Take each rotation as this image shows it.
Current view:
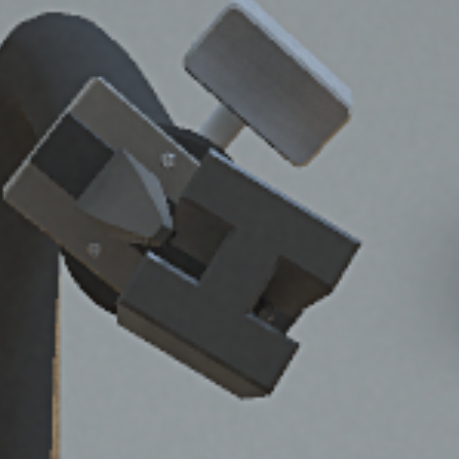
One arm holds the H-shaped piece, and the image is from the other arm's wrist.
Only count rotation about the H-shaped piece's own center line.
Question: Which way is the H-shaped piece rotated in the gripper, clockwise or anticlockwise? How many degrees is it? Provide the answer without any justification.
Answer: anticlockwise, 7 degrees
